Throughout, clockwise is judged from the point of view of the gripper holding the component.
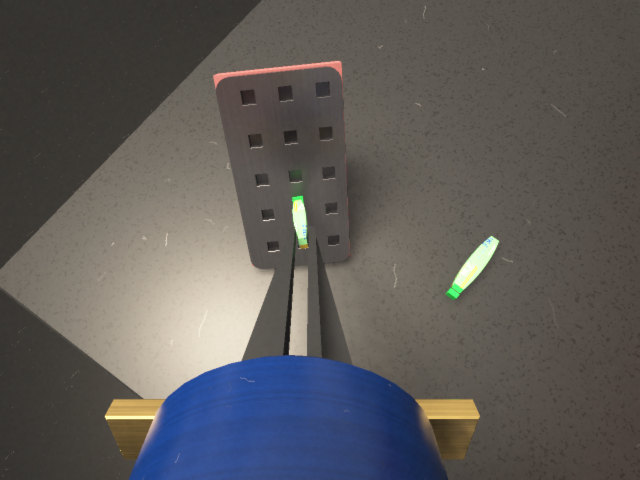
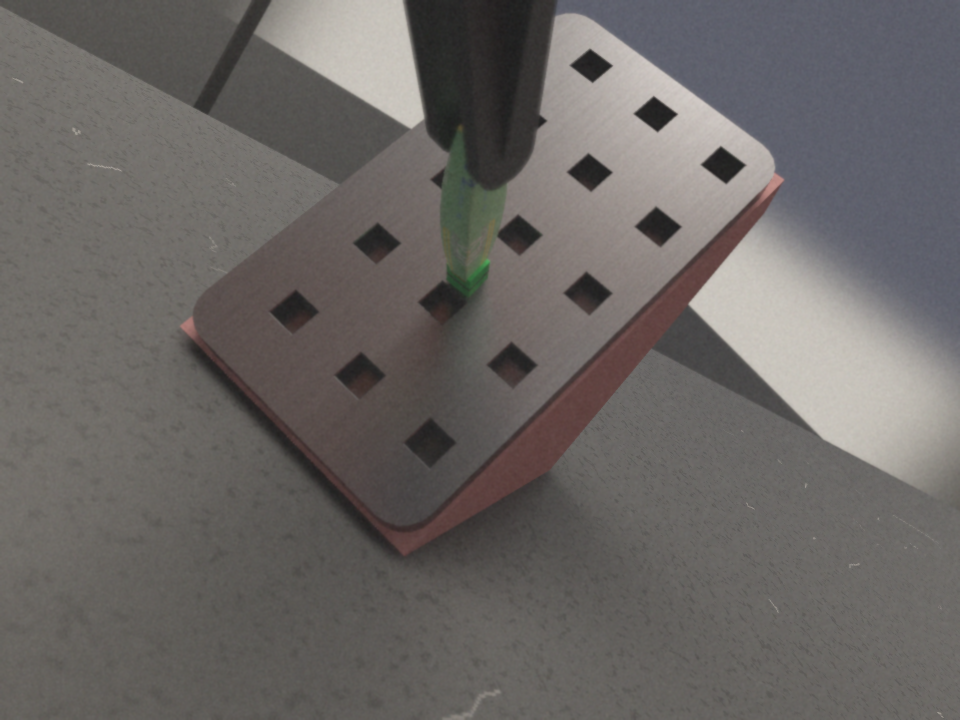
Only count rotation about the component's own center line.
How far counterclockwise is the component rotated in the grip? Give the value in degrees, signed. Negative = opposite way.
9
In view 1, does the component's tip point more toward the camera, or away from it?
away
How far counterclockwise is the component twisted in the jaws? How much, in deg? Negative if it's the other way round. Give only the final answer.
9
